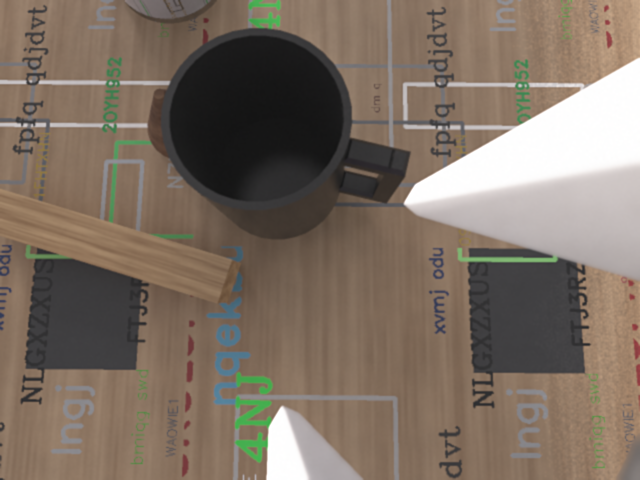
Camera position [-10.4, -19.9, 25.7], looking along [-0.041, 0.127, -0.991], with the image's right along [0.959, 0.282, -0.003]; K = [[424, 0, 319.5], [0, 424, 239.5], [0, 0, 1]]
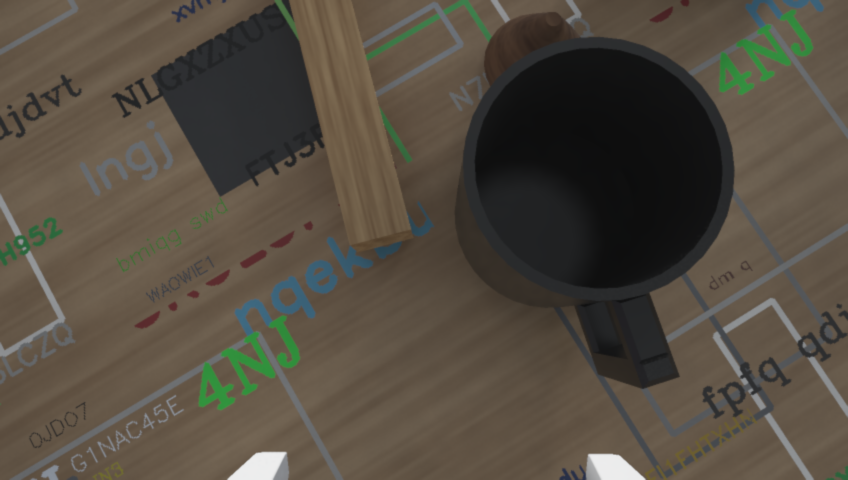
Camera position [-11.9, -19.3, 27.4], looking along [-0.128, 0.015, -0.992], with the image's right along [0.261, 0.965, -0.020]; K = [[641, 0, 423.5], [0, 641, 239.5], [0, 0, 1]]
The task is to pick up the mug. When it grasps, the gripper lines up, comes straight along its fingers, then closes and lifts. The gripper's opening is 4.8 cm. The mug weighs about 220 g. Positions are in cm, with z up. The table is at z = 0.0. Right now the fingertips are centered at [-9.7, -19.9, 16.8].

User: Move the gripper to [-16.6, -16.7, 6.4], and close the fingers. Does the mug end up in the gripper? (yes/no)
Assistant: yes
